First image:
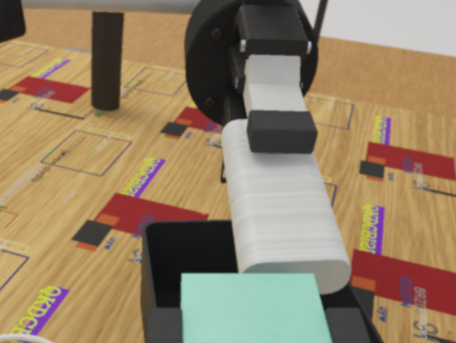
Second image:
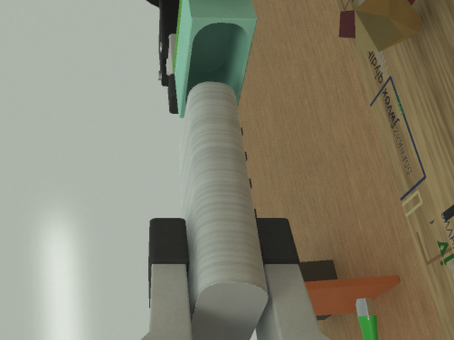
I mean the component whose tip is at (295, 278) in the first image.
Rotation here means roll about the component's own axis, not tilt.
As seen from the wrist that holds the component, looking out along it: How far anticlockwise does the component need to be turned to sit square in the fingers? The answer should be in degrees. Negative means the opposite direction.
5

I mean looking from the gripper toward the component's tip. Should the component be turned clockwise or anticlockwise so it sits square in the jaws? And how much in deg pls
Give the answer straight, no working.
anticlockwise, 5°

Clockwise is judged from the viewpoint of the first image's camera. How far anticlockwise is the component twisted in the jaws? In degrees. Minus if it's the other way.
5

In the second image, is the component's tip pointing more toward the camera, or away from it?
away
